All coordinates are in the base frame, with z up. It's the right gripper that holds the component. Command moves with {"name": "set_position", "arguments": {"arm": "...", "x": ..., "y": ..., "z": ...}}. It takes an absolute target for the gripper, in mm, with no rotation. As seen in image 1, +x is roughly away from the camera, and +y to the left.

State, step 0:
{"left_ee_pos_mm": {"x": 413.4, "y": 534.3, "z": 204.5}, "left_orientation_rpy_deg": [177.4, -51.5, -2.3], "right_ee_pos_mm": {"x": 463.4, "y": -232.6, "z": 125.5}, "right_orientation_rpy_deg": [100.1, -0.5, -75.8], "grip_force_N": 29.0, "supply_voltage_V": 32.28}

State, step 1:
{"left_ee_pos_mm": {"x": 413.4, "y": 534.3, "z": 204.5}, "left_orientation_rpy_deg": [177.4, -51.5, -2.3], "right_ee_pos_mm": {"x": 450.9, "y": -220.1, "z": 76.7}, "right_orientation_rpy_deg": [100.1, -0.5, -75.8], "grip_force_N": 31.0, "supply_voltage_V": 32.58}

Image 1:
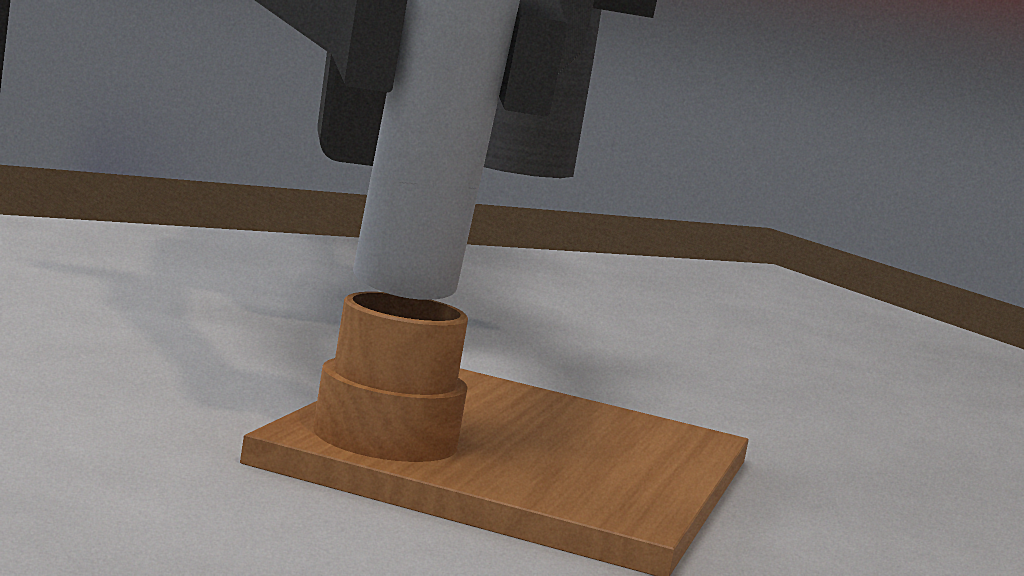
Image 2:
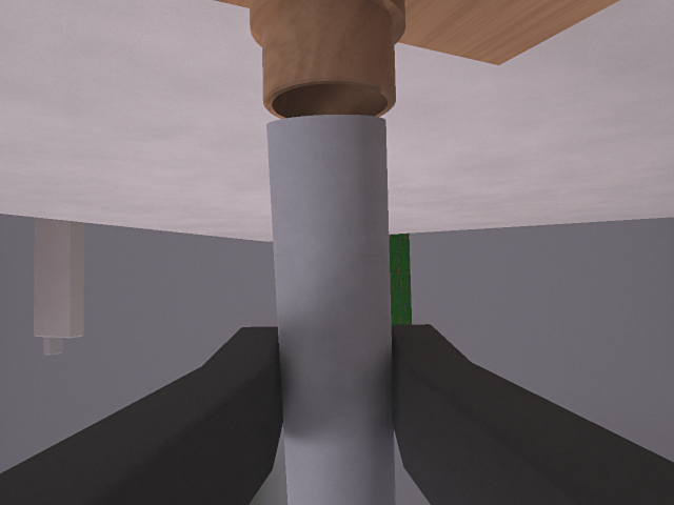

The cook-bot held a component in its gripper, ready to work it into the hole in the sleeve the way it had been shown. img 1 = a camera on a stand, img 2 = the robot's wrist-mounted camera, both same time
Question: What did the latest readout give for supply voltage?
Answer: 32.58 V
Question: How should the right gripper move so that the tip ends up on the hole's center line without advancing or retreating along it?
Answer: {"name": "set_position", "arguments": {"arm": "right", "x": 446.9, "y": -221.7, "z": 76.7}}
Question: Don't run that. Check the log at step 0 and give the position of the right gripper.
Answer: {"x": 463.4, "y": -232.6, "z": 125.5}
